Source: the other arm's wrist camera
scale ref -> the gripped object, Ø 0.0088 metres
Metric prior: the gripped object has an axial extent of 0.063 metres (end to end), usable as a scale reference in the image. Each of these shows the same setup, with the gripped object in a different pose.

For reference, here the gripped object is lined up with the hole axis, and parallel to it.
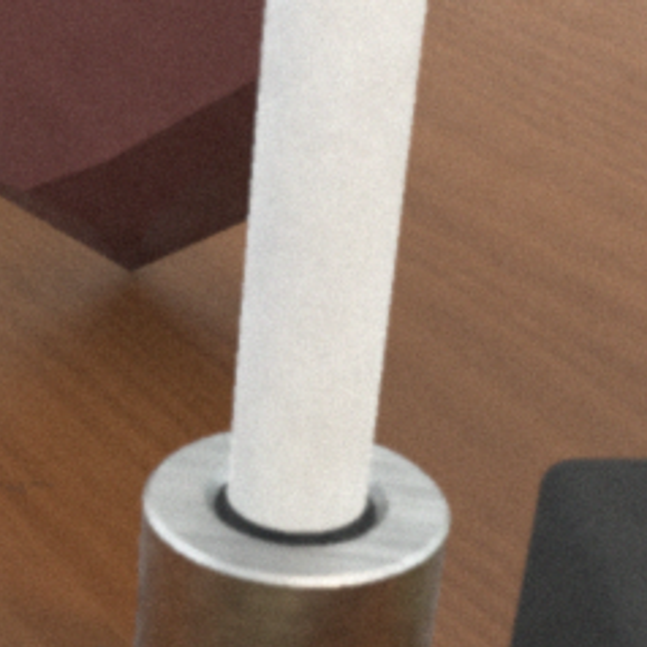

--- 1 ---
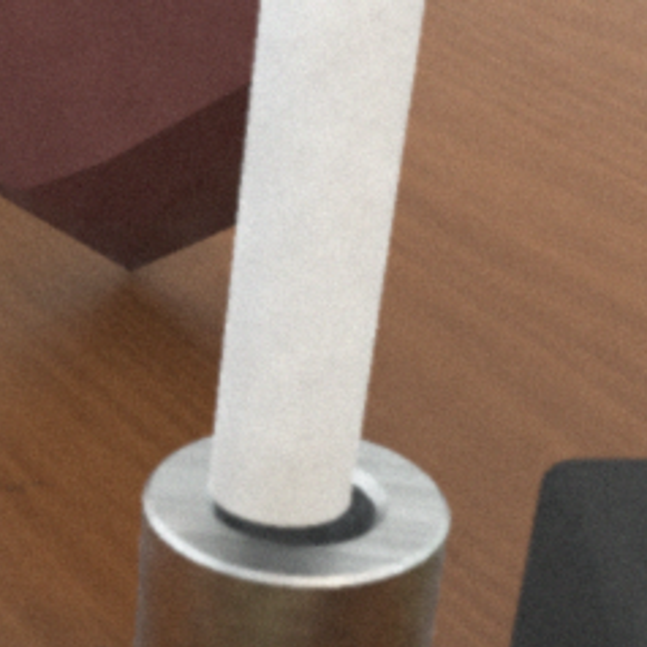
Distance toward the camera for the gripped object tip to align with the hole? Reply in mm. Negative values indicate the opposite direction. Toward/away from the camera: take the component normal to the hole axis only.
-3.7
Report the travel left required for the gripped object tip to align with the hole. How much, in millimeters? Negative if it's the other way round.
-1.1
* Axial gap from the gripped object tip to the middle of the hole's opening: 2.5 mm

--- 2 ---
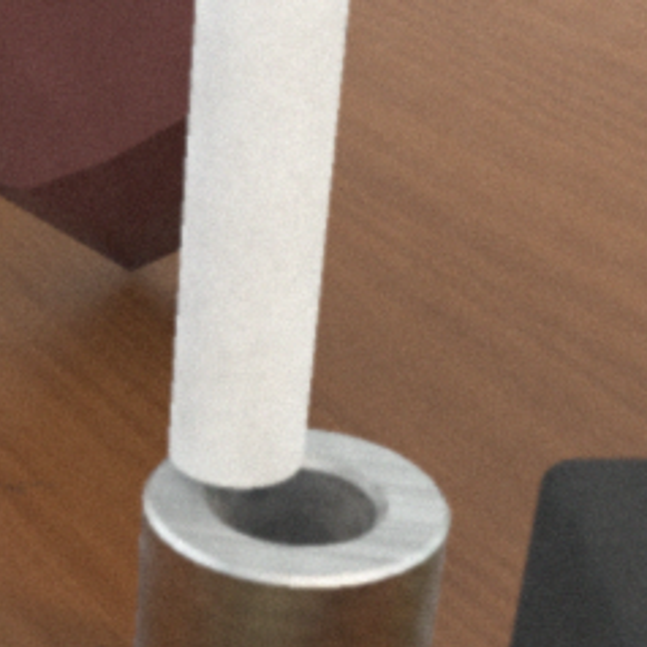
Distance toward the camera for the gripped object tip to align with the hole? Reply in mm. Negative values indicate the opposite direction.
4.9
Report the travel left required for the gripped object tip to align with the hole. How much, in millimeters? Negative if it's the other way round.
-4.1
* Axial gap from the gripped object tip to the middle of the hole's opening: 0.1 mm

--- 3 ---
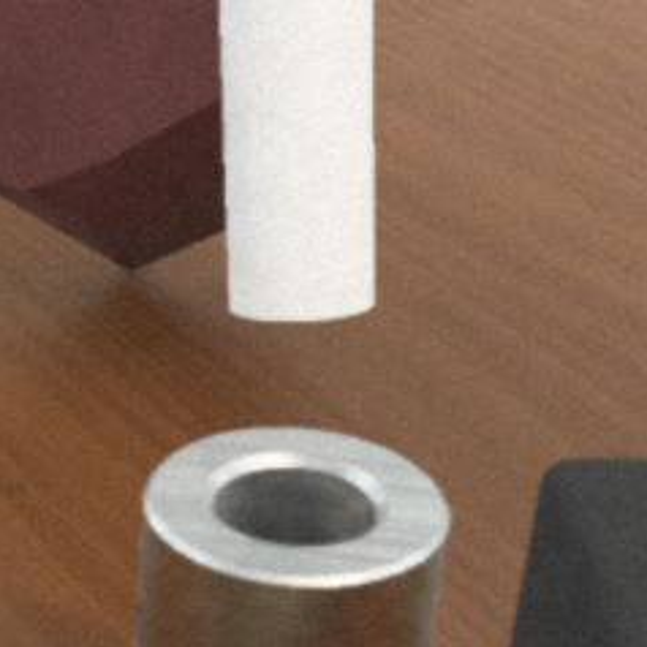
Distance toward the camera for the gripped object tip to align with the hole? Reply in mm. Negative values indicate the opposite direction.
1.4
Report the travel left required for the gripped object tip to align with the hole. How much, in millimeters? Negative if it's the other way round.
-0.8
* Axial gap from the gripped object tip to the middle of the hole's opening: 12.8 mm
